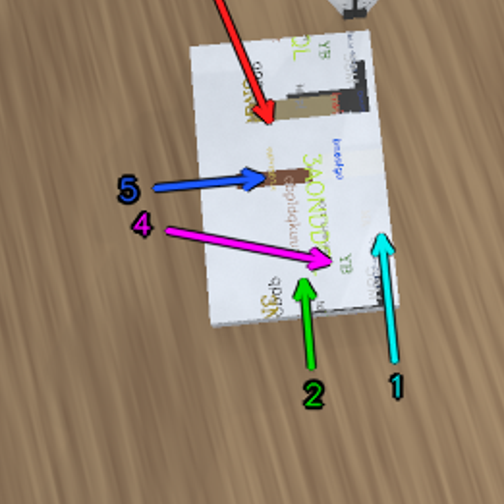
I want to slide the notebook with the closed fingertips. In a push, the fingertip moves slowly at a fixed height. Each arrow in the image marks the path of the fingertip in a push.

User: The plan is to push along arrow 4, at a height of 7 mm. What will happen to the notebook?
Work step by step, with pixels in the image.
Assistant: The push goes from (168, 230) to (327, 261).
In the image, it goes mostly right.
The center of mass is at (292, 175).
The push's line passes below the center of mass.
Pushing right, below the center of mass, turns it counterclockwise.
Answer: It slides, and turns counterclockwise by about 40° (seen from above).
